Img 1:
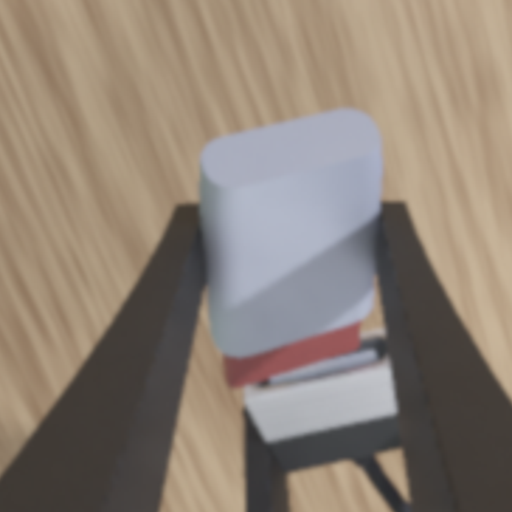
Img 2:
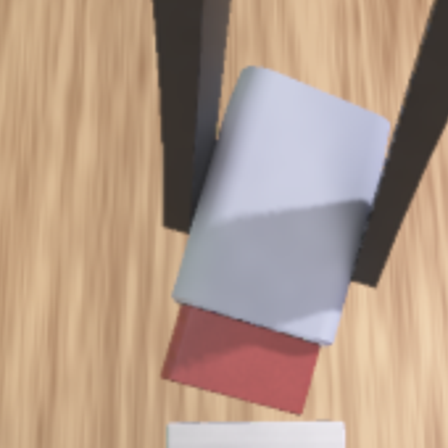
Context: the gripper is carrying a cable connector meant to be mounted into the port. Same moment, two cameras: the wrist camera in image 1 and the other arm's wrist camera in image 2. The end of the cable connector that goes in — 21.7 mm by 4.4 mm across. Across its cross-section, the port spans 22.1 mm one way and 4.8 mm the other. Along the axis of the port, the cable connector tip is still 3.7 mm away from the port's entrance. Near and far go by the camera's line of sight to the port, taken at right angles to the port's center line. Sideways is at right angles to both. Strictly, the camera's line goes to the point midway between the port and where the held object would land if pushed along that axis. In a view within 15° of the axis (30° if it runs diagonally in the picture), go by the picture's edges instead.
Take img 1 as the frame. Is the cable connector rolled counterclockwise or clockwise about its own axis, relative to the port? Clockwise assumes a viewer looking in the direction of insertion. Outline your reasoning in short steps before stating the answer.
Across its tip, its midline runs from (225, 381) to (357, 338)
Matched to the port, that would run from (222, 363) to (361, 355)
So it's rolled about 18° counterclockwise
So: Counterclockwise

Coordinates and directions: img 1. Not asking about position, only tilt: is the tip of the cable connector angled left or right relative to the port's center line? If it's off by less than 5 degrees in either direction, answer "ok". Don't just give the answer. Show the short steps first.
Tip at (292, 359)
30 mm back along its center line: (292, 231)
If it were straight, that would be at (234, 237)
The difference has a component of 55.1 px right
At about 7.3 px/mm, that's 55.1 / 7.3 = 7.5 mm
Its back end leans asin(7.5 / 30) = 14° that way, so its tip points left
So: Left

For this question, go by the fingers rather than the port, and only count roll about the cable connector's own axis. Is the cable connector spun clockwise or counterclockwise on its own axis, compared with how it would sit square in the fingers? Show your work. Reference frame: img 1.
Across its tip, its midline runs from (225, 381) to (357, 338)
Square in the fingers, that would run from (222, 361) to (361, 357)
So it's rolled about 19° counterclockwise
So: Counterclockwise

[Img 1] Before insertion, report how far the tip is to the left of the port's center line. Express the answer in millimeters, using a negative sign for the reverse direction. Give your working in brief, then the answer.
Tip at (292, 359), port at (320, 361)
Gap along the axis ≈ 3.7 mm
Pushed straight in, it lands at (299, 372)
Its miss has a component of 23.9 px left
Scale that way ≈ 6.43 px/mm
Offset = 23.9 / 6.43 = 3.7 mm
So: 3.7
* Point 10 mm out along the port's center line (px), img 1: (303, 325)
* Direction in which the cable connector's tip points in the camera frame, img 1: [-0.09, 0.77, 0.63]
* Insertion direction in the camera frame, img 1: [0.18, 0.74, 0.65]
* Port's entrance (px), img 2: (256, 421)
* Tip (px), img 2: (232, 397)
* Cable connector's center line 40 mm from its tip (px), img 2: (305, 140)
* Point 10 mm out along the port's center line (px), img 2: (256, 354)
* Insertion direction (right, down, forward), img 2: [0.01, 1.00, -0.04]
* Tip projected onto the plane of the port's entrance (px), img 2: (232, 422)
